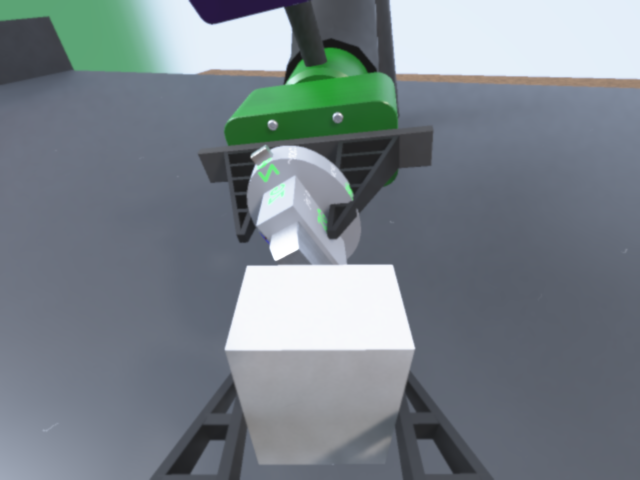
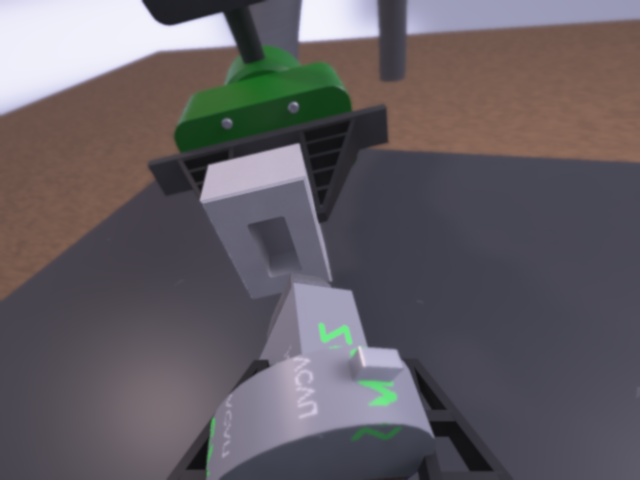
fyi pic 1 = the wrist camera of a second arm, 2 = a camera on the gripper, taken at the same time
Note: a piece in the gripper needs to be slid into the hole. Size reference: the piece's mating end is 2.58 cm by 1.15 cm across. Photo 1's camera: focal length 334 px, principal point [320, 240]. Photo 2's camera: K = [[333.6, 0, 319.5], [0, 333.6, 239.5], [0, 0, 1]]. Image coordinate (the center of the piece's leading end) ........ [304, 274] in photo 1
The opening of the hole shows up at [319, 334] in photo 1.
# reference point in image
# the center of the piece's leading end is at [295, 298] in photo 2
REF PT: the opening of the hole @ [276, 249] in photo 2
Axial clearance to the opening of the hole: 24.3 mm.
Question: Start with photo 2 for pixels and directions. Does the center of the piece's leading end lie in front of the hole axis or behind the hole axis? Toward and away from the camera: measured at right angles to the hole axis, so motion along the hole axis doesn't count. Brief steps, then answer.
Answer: Photo 2: tip at [295, 298], hole at [276, 249]
Photo 1: tip at [304, 274], hole at [319, 334]
Let g be the gap along the axis, d the offset away from photo 2's camera, and s the offset to the right in photo 2
s ≈ 5.0 mm
In photo 2 it looks 15.3 mm out along the axis: 0.67 g + 0.74 d - 0.02 s = 15.3
In photo 1 it looks 19.2 mm out along the axis: 0.79 g - 0.6 d - 0.13 s = 19.2
Solving: g = 24.3 mm, d = -1.1 mm
Answer: in front
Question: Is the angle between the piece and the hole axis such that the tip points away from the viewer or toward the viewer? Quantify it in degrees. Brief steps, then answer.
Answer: Tip at [295, 298]
30 mm back along its center line: [307, 397]
If it were straight, that would be at [304, 398]
The difference has a component of 0.2 px toward the viewer
At about 1.89 px/mm, that's 0.2 / 1.89 = 0.1 mm
Its rear end leans asin(0.1 / 30) = 0° that way
Answer: 0°
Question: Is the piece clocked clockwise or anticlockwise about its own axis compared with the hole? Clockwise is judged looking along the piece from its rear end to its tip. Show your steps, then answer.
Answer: Across its tip, its midline runs from [280, 296] to [309, 300]
Matched to the hole, that would run from [280, 302] to [310, 295]
So it's rolled about 31° clockwise
Answer: clockwise
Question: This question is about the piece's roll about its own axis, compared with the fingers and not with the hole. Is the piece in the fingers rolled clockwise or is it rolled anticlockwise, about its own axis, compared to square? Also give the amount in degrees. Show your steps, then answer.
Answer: Across its tip, its midline runs from [280, 296] to [309, 300]
Square in the fingers, that would run from [280, 301] to [310, 296]
So it's rolled about 23° clockwise
Answer: clockwise, 23°
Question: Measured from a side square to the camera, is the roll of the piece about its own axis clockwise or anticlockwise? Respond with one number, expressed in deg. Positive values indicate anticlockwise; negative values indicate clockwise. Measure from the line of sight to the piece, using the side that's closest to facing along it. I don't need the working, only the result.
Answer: -22
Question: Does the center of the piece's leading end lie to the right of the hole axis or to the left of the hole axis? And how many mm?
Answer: right, 5.0 mm
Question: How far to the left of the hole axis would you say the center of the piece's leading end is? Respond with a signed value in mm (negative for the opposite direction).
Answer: -5.0
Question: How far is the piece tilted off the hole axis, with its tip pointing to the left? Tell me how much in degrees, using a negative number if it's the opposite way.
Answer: 1
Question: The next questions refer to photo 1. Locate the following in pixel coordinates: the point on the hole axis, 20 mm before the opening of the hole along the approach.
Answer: [319, 283]
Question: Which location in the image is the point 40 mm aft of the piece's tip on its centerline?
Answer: [306, 212]
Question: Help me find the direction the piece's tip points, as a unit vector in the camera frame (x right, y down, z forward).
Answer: [0.02, 0.60, -0.80]
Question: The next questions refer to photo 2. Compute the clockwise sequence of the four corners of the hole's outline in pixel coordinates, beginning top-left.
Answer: [246, 224], [284, 215], [302, 270], [270, 277]
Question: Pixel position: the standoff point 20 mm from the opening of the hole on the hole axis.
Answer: [278, 291]
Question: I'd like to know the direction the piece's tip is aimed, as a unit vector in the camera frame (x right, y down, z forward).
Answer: [-0.15, -0.65, 0.75]
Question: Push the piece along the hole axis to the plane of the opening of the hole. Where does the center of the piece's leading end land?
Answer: [290, 245]
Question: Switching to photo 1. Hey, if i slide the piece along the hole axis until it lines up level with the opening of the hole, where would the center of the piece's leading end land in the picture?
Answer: [301, 334]
